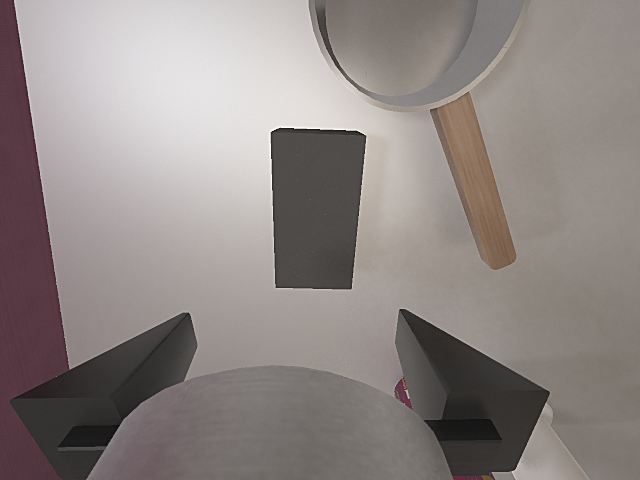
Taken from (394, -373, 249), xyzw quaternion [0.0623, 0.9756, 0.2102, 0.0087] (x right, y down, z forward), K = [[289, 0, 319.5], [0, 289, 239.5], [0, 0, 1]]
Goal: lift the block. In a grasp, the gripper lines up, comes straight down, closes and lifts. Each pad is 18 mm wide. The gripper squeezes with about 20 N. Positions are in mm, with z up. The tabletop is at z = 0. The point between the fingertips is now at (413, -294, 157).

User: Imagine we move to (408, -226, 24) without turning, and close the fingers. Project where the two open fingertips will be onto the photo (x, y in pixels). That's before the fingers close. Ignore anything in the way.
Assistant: (277, 286) and (366, 284)

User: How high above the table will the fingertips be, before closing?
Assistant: 24 mm

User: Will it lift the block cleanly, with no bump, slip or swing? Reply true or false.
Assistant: false

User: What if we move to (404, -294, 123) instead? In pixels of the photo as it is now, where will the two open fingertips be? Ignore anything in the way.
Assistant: (237, 280) and (397, 278)

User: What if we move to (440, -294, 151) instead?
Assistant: (137, 325) and (328, 322)
